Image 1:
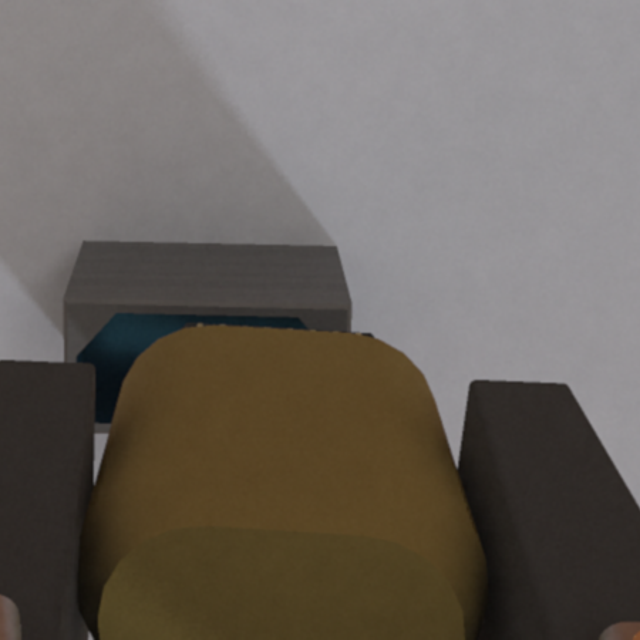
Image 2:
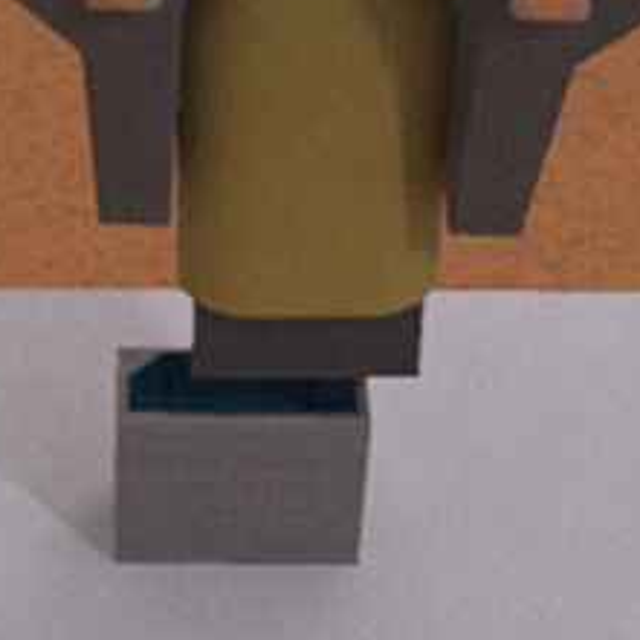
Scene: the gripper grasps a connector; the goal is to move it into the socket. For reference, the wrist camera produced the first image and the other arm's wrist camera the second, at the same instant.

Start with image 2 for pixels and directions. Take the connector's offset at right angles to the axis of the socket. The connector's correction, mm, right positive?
-6.3 mm

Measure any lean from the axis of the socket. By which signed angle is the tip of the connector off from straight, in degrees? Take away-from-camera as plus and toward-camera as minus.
-2°

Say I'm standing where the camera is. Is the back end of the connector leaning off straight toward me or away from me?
Away

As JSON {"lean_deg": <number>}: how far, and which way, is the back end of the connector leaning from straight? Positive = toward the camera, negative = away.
{"lean_deg": -2}

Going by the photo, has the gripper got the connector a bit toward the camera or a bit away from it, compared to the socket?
A bit away from the camera, 1.0 mm.

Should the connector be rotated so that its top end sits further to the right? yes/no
yes

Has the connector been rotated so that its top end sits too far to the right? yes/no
no
